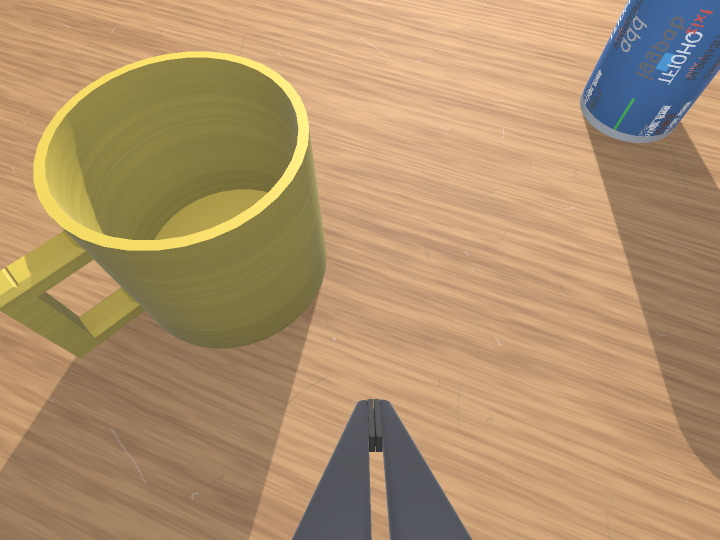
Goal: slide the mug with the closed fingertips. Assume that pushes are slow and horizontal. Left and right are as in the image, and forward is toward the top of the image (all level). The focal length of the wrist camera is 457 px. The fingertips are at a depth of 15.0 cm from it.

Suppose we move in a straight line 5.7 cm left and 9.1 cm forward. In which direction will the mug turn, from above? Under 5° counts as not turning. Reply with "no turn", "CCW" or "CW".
CCW

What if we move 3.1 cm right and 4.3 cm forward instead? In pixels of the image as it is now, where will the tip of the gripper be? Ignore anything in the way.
[455, 289]

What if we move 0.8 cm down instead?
[373, 411]

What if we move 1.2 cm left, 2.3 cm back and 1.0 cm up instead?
[332, 478]

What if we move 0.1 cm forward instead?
[373, 403]
